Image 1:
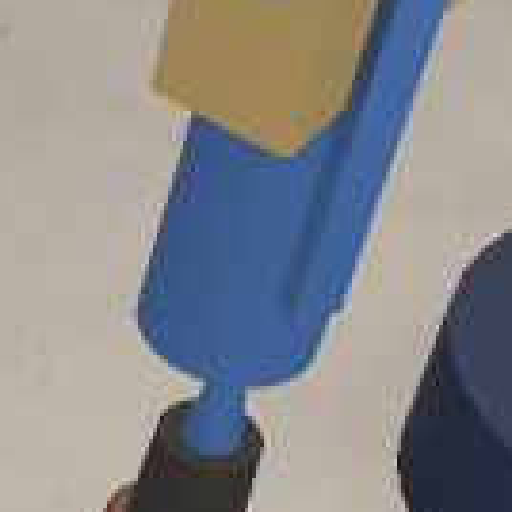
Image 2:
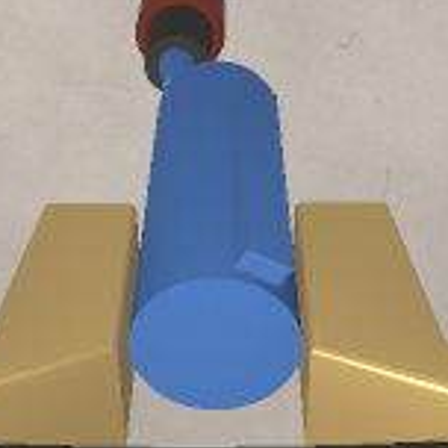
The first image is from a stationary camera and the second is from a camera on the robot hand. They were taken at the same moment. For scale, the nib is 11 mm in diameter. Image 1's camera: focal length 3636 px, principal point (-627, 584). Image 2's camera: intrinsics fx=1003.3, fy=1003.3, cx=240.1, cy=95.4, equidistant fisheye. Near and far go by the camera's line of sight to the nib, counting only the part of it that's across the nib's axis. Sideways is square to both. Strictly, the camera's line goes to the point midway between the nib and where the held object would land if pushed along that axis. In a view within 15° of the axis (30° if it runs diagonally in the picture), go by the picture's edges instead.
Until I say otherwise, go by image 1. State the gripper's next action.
Move the grasped marker cap 2 mm right and 6 mm to the far side. Then push it straight on.
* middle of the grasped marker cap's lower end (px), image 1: (226, 328)
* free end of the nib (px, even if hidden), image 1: (230, 371)
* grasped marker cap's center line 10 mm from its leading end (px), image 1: (253, 242)
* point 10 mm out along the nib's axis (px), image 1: (257, 289)
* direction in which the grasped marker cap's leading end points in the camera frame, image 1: [-0.07, 0.69, 0.72]
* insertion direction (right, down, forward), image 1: [-0.07, 0.69, 0.72]
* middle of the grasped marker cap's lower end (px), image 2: (218, 115)
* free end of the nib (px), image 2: (174, 88)
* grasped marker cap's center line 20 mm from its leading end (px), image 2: (217, 192)
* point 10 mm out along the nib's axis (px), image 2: (171, 119)
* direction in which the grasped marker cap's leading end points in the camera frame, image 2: [-0.01, -0.43, 0.90]
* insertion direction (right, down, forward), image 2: [-0.01, -0.43, 0.90]
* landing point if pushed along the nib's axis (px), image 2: (218, 84)
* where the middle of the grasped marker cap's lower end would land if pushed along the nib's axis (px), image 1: (200, 409)
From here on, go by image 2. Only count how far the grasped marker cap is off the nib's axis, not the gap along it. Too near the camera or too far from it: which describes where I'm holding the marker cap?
Too near the camera.
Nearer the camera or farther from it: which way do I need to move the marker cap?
Farther from it.
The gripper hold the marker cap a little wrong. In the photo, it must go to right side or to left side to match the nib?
Left side
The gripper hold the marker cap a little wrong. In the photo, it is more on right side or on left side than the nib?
Right side
